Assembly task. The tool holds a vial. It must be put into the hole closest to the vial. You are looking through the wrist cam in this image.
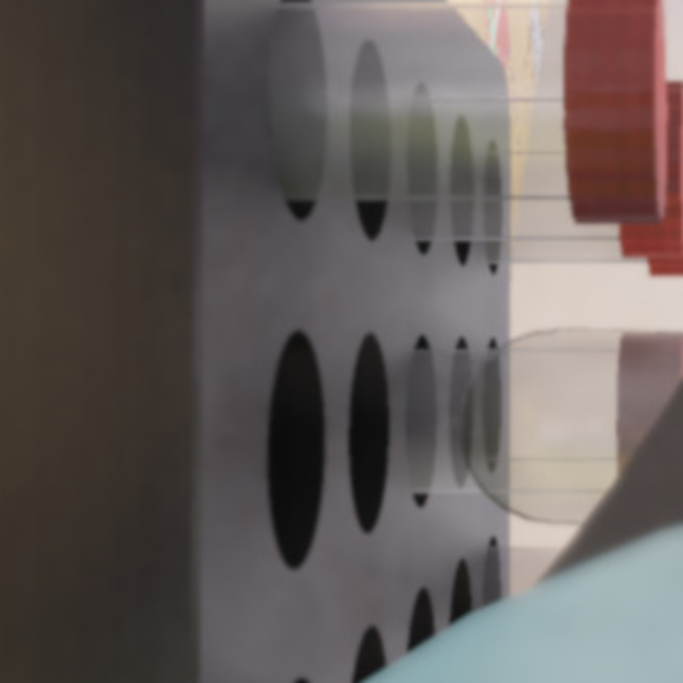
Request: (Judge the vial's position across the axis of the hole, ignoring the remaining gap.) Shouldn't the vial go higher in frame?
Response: No
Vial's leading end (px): [461, 423]
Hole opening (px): [298, 449]
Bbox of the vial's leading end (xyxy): [458, 404, 464, 443]
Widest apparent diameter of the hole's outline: 240 px
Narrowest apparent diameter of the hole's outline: 59 px
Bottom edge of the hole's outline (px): [296, 570]
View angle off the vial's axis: 81 deg
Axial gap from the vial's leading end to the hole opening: 11.4 mm
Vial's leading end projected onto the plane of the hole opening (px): [297, 423]
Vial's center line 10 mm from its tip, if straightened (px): [605, 423]
